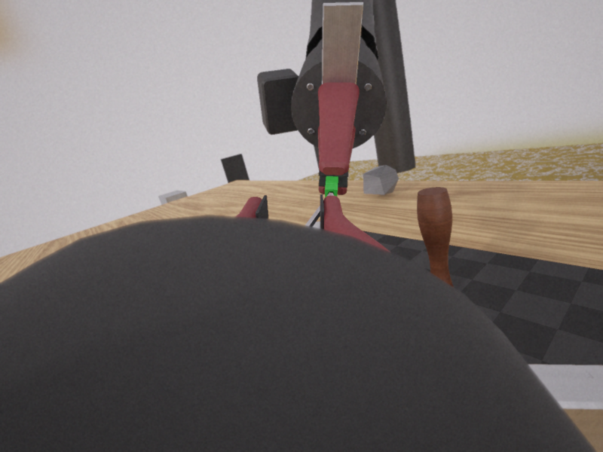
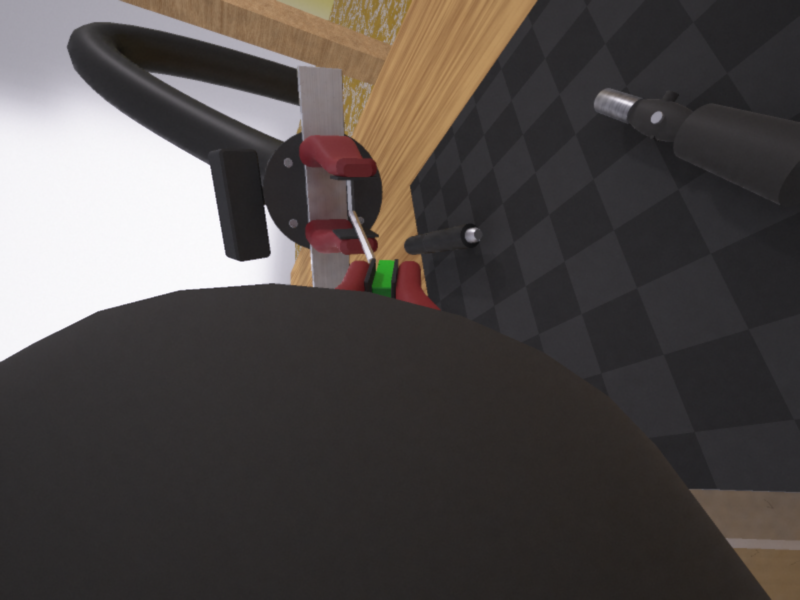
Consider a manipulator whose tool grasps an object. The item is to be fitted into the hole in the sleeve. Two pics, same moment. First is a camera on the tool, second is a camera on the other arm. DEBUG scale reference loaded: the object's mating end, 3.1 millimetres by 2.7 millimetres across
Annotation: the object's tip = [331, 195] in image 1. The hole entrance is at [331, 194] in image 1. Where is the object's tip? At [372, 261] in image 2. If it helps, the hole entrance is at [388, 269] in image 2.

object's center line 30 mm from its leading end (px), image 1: [312, 221]
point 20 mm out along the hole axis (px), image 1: [329, 221]
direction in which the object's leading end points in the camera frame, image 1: [0.33, -0.43, 0.84]
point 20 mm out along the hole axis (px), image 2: [391, 251]
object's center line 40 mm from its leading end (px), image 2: [352, 215]
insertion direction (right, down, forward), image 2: [-0.04, 0.41, -0.91]
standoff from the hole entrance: 9 mm
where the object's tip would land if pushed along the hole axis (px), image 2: [369, 269]
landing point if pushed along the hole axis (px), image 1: [331, 184]
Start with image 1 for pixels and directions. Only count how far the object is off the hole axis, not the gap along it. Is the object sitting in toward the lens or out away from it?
in
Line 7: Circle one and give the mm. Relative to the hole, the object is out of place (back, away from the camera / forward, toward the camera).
Forward, toward the camera, 6 mm
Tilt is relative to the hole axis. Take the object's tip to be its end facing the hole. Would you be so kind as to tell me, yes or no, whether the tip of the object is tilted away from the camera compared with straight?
Yes
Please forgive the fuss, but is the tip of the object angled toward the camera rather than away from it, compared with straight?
No
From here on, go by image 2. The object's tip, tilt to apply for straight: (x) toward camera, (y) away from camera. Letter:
x
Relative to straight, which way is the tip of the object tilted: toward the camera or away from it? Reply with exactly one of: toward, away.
away
